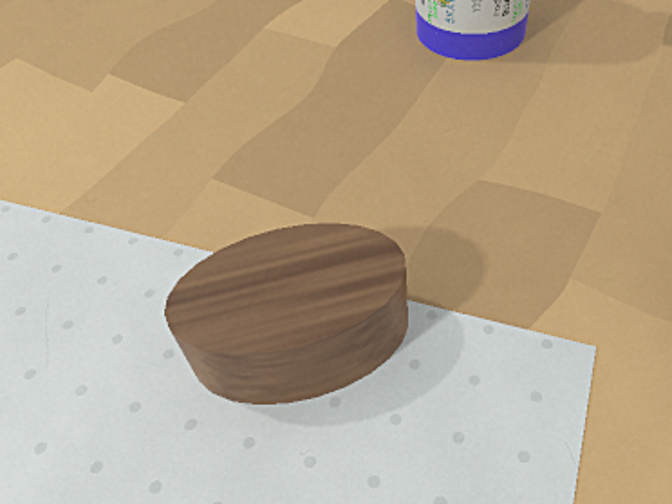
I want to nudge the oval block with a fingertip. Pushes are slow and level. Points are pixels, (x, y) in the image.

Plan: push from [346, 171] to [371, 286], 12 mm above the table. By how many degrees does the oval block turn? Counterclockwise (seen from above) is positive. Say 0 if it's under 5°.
-24
